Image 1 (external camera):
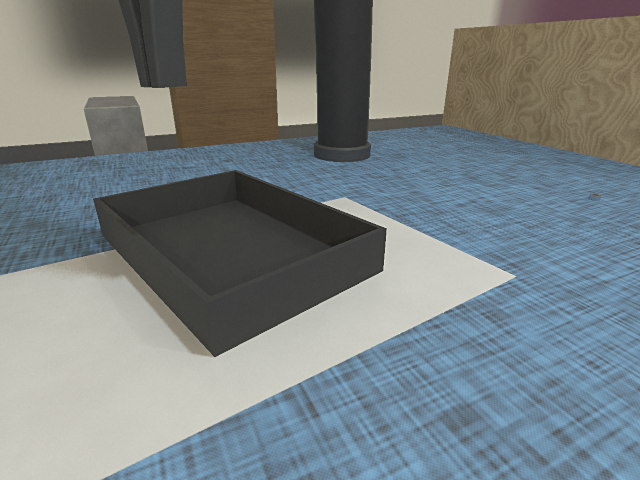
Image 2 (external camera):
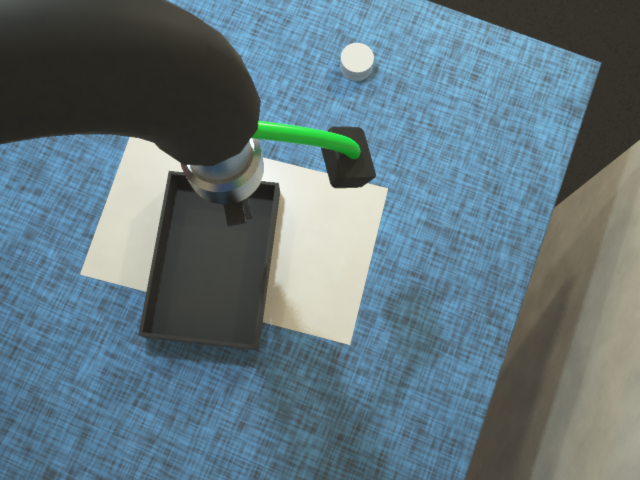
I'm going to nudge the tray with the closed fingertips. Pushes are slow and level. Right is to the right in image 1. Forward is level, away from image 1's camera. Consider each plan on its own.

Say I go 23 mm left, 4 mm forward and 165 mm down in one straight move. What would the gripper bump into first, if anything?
The tray

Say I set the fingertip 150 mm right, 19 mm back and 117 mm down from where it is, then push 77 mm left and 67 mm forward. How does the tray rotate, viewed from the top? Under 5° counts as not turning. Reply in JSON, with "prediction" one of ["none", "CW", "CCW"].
{"prediction": "CCW"}

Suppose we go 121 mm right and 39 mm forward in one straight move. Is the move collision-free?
Yes.

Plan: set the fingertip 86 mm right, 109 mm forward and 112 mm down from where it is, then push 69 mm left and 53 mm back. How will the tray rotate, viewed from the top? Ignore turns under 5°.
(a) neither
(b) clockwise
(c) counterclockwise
a

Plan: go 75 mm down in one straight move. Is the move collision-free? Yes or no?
Yes

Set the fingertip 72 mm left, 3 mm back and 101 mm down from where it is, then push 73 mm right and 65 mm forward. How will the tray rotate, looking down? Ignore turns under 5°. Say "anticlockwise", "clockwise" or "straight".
clockwise
